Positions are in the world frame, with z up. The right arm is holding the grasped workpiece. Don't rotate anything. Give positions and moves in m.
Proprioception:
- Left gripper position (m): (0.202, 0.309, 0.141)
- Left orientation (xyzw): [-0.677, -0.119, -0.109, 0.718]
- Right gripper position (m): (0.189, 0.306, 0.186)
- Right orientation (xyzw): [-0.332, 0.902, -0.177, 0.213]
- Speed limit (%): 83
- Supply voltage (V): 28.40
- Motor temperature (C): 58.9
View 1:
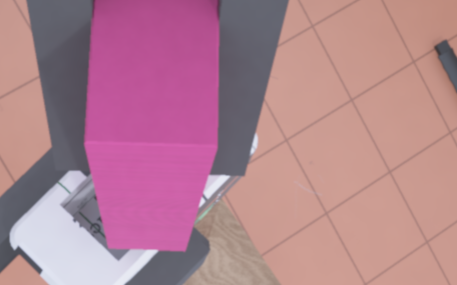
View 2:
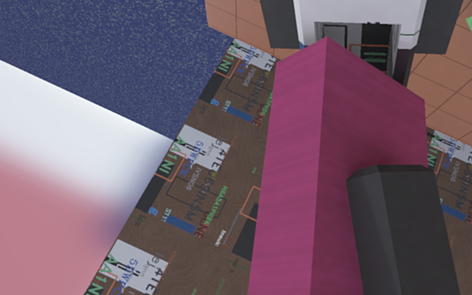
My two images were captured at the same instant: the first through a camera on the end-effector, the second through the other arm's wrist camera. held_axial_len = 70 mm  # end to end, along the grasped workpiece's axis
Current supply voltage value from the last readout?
28.40 V
